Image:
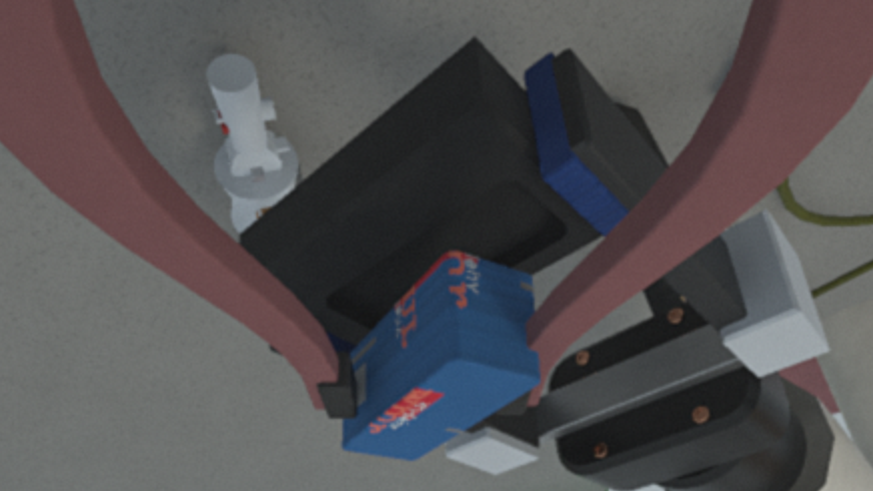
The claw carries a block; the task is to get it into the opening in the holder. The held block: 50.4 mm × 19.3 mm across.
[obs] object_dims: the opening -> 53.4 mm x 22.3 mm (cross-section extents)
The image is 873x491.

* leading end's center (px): (428,323)
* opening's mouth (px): (439,269)
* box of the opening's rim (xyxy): [318, 173, 574, 338]
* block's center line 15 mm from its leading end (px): (429,388)
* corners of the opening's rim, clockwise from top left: (318,302), (510,173), (574,232), (388,338)
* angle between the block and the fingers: 90.0°
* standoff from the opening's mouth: 11.5 mm
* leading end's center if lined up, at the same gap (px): (444,314)
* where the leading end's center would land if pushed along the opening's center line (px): (424,279)

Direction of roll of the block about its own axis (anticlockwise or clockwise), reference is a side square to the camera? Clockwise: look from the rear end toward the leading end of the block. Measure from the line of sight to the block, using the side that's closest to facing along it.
clockwise

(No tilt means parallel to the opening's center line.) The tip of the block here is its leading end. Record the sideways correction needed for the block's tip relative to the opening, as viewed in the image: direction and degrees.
Left, 3.2°

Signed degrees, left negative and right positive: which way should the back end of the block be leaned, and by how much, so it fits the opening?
+3.2°

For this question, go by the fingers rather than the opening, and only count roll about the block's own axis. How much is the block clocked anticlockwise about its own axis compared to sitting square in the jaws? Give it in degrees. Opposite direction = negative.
-29.1

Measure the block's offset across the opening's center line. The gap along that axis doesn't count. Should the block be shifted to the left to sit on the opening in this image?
No

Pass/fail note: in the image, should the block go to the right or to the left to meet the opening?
To the right

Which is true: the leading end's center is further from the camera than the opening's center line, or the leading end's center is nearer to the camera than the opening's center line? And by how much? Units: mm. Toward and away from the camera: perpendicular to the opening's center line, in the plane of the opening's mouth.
3.0 mm further

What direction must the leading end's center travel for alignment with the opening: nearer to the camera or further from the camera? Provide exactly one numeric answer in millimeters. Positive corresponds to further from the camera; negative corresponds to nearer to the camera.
-3.0

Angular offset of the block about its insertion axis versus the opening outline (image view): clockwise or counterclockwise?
counterclockwise

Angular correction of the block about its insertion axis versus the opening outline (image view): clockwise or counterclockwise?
clockwise

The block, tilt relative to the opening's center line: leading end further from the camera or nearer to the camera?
nearer

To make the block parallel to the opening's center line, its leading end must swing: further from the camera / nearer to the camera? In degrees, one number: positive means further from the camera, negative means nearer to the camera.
3.9
